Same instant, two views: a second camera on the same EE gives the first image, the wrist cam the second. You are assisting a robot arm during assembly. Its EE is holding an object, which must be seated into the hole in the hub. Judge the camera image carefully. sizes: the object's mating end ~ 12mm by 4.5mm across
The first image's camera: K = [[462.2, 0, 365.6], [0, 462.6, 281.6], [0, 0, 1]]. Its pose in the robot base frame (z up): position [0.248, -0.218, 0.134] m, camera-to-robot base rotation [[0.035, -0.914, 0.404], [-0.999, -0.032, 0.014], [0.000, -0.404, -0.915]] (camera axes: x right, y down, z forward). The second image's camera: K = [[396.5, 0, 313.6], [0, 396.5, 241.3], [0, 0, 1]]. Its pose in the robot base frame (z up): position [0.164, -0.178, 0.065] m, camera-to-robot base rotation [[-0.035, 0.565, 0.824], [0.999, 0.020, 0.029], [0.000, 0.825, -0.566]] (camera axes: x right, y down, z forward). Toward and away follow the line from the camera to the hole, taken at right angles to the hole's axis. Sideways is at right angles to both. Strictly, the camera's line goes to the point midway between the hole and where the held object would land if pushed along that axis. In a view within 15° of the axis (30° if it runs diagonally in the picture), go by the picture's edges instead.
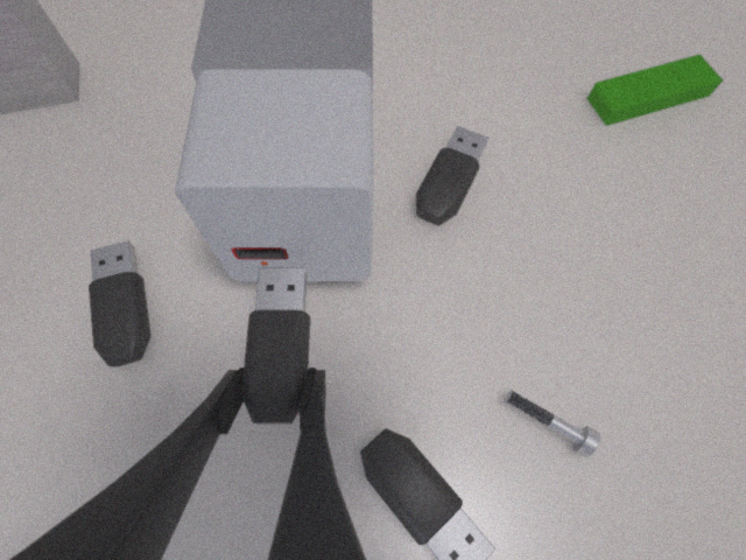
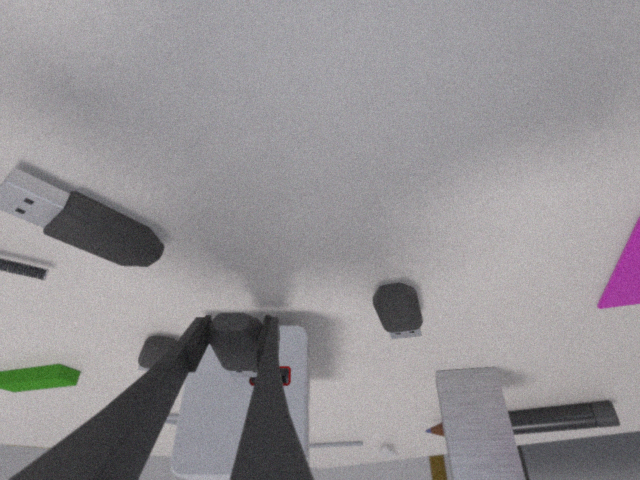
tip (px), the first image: [283, 270]
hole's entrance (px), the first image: [260, 253]
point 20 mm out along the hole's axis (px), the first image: [253, 325]
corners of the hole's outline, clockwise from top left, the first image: [233, 249], [282, 248], [286, 258], [238, 258]
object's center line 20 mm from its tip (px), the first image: [278, 345]
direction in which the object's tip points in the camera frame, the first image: [0.00, -0.93, 0.37]
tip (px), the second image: [250, 370]
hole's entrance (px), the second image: [270, 375]
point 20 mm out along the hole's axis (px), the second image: [264, 356]
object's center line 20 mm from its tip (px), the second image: [241, 348]
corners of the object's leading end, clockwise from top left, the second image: [233, 364], [268, 364], [267, 377], [231, 377]
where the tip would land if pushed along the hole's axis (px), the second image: [252, 374]
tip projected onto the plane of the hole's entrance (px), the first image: [284, 254]

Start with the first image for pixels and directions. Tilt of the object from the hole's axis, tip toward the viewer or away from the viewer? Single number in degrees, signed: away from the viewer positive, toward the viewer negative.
-2

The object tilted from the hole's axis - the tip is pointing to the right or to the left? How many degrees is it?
0°

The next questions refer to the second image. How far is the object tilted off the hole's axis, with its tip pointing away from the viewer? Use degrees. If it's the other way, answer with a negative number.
-2

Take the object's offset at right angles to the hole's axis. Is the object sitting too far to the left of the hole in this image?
Yes

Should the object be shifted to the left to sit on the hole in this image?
No

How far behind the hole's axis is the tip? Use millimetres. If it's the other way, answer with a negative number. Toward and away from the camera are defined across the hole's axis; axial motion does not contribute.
+3.0

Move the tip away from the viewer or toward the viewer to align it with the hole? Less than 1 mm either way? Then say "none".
toward
